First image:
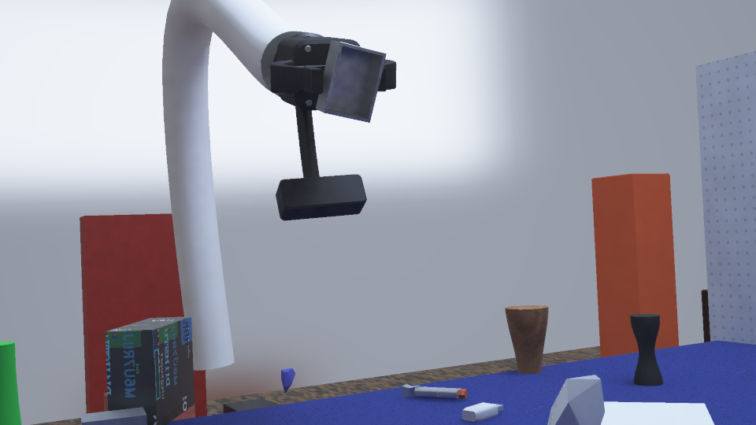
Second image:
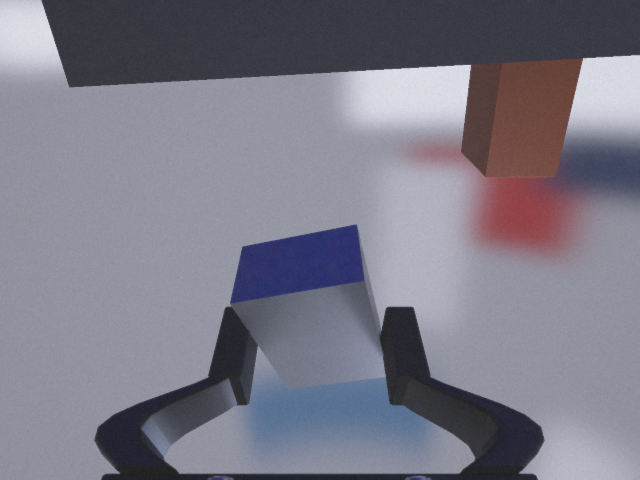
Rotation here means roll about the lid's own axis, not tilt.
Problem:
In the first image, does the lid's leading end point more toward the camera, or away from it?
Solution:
toward
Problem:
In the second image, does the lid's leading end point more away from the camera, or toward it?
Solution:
away
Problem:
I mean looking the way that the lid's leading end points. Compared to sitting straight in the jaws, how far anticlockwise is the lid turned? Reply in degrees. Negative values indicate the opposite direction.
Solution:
14.0
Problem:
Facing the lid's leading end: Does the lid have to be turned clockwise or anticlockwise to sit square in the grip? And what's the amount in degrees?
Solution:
anticlockwise, 14.0 degrees
